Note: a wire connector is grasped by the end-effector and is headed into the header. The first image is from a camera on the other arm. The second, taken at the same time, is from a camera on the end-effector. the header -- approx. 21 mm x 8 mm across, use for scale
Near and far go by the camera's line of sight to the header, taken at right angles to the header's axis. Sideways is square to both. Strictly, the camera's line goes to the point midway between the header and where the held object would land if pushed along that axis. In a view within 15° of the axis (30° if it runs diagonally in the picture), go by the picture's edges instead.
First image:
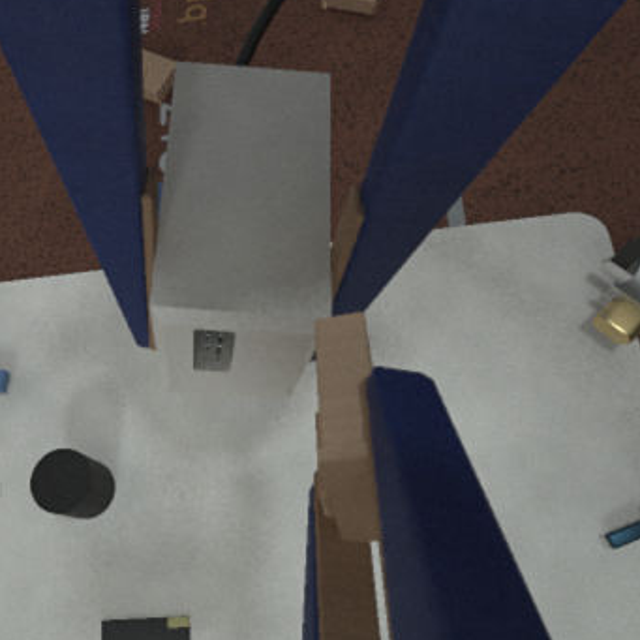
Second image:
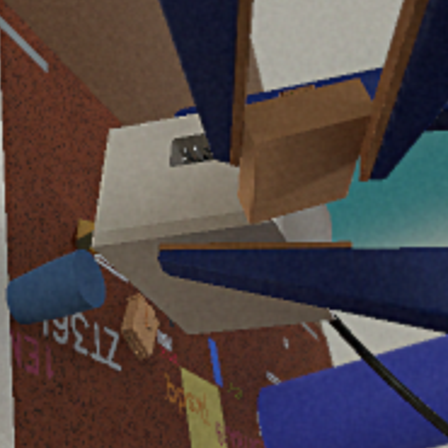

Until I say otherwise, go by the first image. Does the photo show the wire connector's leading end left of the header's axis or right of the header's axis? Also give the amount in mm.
Right, 24 mm
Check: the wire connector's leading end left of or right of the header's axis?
Right
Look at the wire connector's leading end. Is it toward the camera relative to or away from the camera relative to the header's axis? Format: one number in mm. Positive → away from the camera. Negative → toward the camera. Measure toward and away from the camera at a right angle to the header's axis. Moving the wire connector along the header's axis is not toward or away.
-18
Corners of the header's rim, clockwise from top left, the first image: [193, 329], [236, 332], [229, 372], [193, 369]
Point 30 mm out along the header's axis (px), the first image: [202, 503]
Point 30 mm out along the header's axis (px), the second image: [158, 60]
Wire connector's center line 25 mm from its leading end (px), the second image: [307, 114]
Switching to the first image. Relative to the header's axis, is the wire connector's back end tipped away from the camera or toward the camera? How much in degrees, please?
Toward, 21 degrees
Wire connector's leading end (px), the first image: [347, 360]
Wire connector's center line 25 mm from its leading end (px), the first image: [361, 496]
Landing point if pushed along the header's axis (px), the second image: [303, 216]
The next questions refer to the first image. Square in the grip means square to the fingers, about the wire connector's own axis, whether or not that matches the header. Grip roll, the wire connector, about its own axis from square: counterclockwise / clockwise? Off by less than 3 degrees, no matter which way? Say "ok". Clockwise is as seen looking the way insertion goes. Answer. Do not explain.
Counterclockwise
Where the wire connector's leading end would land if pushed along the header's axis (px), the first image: [347, 313]
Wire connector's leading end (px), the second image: [292, 196]
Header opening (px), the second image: [212, 145]
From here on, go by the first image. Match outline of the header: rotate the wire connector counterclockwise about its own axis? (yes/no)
No
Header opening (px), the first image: [213, 352]
